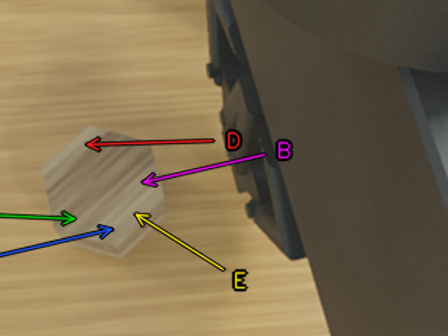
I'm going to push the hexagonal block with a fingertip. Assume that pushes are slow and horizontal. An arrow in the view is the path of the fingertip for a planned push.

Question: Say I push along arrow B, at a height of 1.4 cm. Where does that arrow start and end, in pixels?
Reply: From (264, 154) to (143, 182)

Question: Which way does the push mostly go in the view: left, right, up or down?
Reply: left

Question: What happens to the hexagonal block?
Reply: It slides along with almost no turn.
